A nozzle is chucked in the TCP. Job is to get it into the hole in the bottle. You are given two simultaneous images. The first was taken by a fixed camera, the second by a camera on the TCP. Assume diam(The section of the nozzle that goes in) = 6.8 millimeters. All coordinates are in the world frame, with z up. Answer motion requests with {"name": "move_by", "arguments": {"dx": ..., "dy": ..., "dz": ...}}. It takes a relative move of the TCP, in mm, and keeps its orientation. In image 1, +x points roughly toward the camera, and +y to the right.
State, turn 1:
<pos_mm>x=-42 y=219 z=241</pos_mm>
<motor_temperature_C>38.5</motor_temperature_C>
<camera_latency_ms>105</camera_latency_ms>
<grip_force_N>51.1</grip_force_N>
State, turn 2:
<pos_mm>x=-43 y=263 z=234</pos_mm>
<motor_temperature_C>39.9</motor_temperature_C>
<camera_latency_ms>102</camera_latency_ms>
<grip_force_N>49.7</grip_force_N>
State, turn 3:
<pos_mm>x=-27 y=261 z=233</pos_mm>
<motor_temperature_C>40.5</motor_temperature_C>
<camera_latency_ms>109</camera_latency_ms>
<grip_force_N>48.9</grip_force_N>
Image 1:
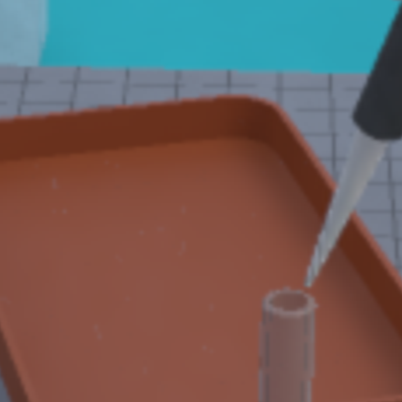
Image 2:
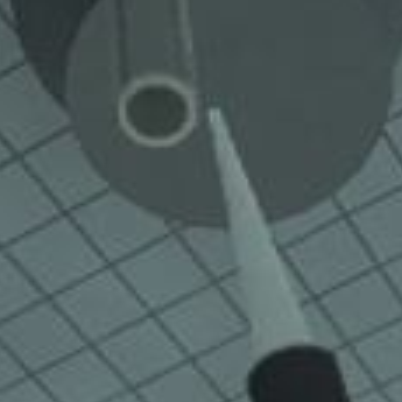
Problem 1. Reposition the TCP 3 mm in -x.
{"name": "move_by", "arguments": {"dx": -3, "dy": 0, "dz": 0}}
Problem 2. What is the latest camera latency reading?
109 ms
